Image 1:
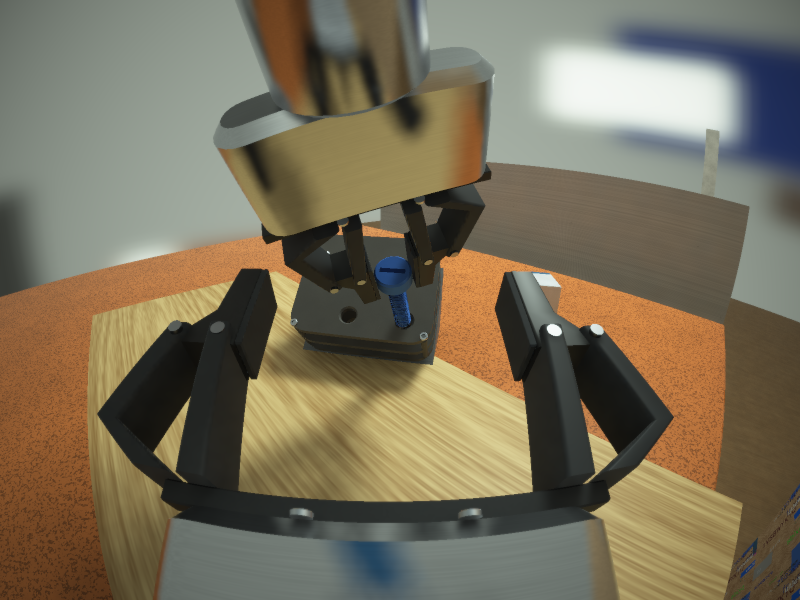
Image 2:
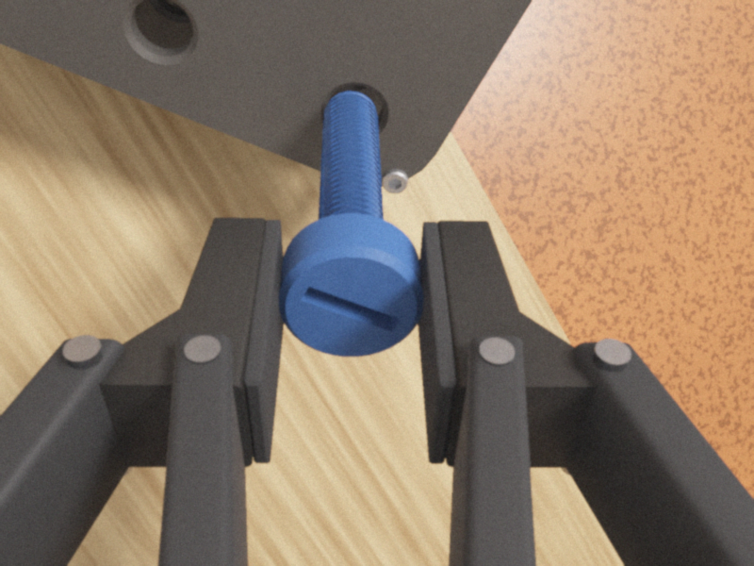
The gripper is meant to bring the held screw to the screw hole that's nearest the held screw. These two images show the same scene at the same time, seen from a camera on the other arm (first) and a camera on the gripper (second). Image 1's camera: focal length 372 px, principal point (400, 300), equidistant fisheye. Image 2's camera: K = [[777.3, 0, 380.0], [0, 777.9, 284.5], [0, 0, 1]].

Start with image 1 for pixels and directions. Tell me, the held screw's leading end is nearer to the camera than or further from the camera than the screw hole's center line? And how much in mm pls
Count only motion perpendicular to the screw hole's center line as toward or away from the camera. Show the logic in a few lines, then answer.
Image 1: tip at (403, 320), screw hole at (404, 320)
Image 2: tip at (350, 114), screw hole at (354, 113)
Let g be the gap along the axis, d the offset away from image 1's camera, and s the offset to the right in image 1
s ≈ -0.9 mm
In image 1 it looks 0.0 mm out along the axis: 0.42 g + 0.91 d = 0.0
In image 2 it looks 0.3 mm out along the axis: 0.48 g - 0.87 d + 0.09 s = 0.3
Solving: g = 0.4 mm, d = -0.2 mm
Answer: 0.2 mm nearer
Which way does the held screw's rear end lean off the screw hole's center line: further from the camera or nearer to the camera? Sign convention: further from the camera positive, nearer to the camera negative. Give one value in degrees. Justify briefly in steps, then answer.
If it were straight, the held screw would be seen about 25° from end-on
It's seen about 27° from end-on
Its rear end leans 27 - 25 = 2° further from the camera, so its tip points nearer to the camera
Answer: 2
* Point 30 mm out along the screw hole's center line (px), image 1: (400, 302)
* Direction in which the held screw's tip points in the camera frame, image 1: [0.10, 0.50, 0.86]
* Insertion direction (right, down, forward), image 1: [0.10, 0.46, 0.88]
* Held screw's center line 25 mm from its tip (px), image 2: (350, 173)
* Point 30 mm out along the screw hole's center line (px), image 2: (354, 190)
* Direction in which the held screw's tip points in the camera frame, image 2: [-0.03, -0.63, 0.78]
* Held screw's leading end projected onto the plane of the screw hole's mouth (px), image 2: (350, 114)
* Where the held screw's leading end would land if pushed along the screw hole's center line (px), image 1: (403, 320)
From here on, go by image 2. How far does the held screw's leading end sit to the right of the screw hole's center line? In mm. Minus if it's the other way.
-0.9
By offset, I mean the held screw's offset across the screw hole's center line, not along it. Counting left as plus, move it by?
-0.9 mm
